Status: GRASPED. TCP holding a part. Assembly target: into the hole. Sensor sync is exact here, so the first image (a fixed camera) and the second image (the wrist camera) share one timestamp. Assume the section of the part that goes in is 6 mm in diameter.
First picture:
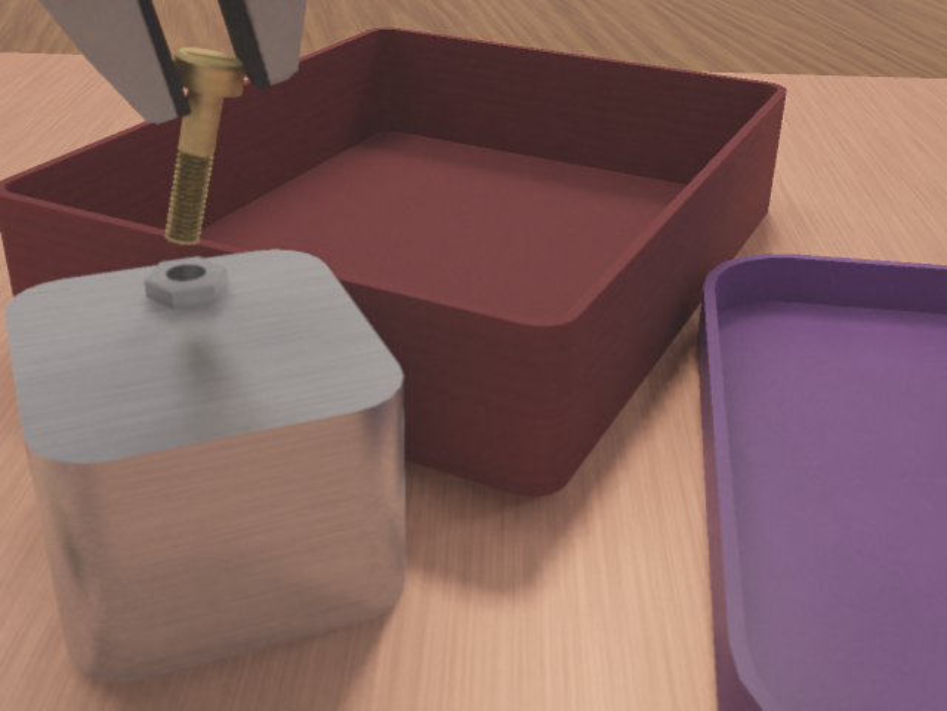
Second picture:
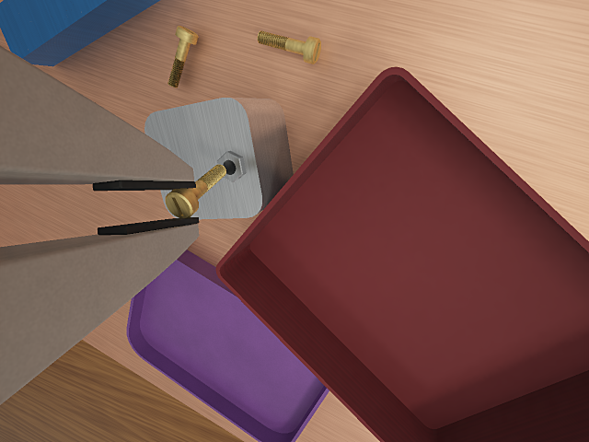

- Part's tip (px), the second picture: (220, 170)
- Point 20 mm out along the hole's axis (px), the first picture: (173, 162)
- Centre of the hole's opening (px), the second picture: (229, 167)
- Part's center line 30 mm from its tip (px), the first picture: (209, 65)
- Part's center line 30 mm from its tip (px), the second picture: (180, 204)
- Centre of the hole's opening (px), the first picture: (185, 272)
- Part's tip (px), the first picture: (182, 238)
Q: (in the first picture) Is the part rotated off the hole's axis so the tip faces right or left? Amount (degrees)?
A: Left, 14°
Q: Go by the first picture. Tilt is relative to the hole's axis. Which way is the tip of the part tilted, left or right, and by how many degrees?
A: Left, 14 degrees
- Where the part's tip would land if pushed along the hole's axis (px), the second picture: (228, 167)
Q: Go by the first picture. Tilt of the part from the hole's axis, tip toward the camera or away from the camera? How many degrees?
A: Toward, 2°
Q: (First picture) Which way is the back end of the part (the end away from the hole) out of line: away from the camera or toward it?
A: Away from the camera
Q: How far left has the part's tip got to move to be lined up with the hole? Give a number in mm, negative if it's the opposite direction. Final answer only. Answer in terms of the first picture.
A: 0.0
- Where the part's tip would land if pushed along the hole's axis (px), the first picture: (185, 273)
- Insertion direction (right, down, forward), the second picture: [0.36, -0.32, 0.88]
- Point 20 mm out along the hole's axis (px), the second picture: (202, 176)
